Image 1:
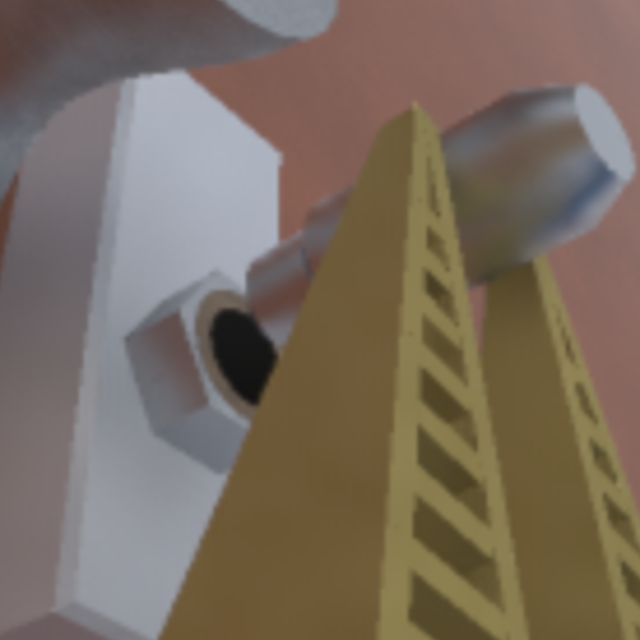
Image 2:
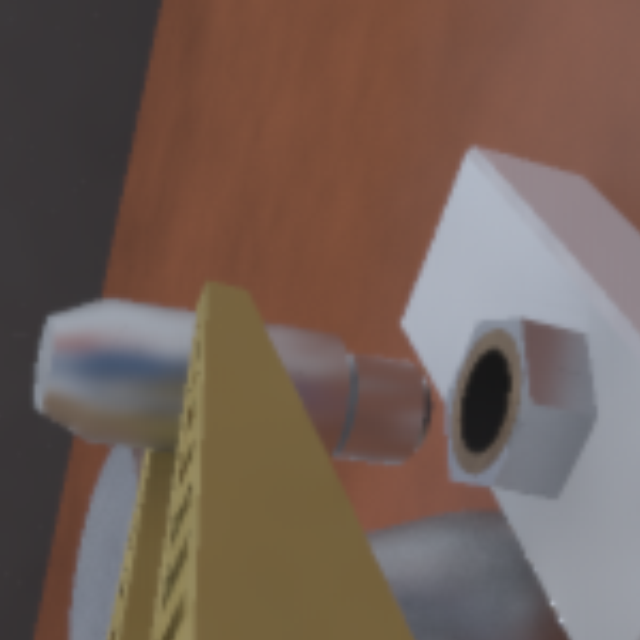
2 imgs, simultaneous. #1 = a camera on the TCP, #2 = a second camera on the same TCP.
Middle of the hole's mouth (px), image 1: (247, 357)
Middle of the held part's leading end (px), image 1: (272, 310)
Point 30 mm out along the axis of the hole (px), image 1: (426, 266)
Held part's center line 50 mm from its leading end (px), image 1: (591, 139)
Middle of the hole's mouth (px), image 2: (484, 401)
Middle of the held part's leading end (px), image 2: (416, 415)
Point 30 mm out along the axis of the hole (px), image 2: (283, 359)
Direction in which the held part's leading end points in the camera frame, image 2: [0.97, 0.14, 0.21]
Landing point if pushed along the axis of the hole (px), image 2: (470, 426)
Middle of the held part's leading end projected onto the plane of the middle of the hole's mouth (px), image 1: (224, 336)
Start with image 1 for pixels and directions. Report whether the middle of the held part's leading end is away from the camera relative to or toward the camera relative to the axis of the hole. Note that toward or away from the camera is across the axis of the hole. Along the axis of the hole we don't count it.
Toward
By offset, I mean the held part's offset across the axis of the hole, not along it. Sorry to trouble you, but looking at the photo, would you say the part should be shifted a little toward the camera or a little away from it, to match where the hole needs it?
away
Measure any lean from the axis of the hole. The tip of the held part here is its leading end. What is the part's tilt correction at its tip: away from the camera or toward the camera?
The tip needs 3° toward the camera.
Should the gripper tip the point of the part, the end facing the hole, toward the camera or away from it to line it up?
Toward the camera
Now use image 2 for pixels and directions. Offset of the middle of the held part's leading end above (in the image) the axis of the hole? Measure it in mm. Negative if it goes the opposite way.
-4
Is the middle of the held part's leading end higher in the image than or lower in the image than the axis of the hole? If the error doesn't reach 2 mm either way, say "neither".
Lower
